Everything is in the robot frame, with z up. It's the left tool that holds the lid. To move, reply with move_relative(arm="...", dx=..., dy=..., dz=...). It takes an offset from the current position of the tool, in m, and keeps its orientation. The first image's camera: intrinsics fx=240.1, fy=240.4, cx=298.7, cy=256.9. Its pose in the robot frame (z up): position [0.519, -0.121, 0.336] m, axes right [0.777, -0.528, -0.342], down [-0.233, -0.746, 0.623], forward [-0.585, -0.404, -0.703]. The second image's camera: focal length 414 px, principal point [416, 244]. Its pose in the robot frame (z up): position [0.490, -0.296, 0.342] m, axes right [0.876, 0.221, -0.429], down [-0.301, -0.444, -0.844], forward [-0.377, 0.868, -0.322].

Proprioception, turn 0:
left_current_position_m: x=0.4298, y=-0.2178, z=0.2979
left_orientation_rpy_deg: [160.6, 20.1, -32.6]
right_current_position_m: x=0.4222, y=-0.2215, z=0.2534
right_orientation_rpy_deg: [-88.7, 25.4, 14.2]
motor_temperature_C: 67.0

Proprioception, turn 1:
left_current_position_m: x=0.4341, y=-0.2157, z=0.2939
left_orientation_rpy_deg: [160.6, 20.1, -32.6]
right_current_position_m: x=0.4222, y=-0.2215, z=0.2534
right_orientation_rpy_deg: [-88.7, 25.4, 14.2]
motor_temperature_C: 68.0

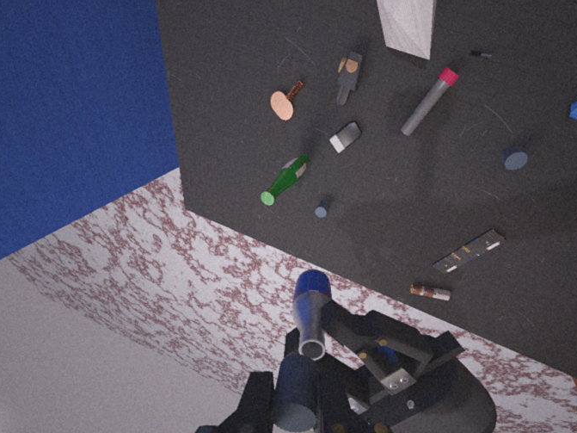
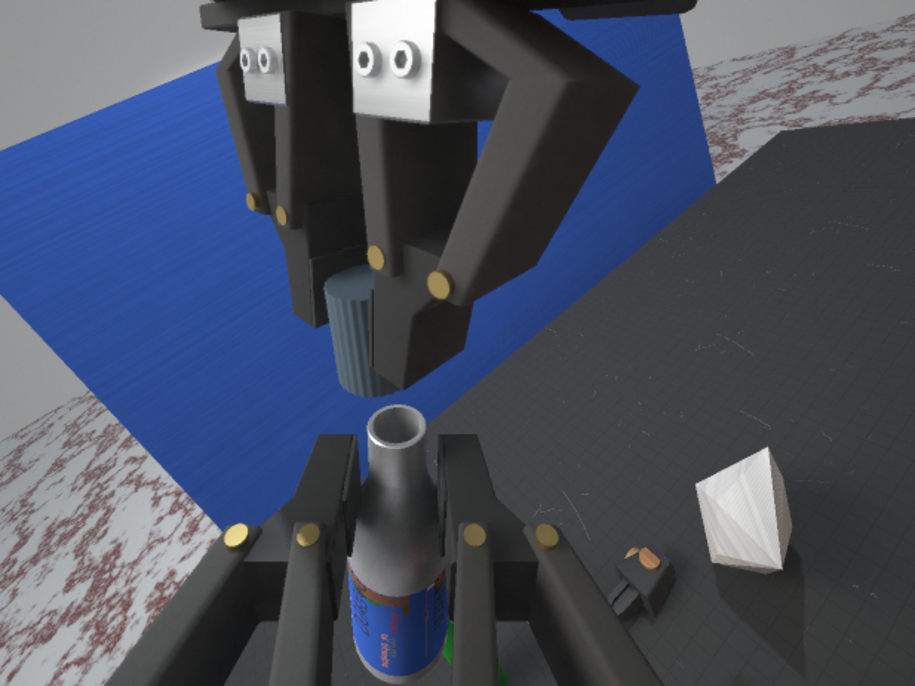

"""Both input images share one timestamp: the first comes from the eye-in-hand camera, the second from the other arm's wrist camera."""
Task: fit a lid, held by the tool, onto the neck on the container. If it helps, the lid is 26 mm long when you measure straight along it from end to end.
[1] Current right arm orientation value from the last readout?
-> [-88.7, 25.4, 14.2]
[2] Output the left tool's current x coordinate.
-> 0.4341 m
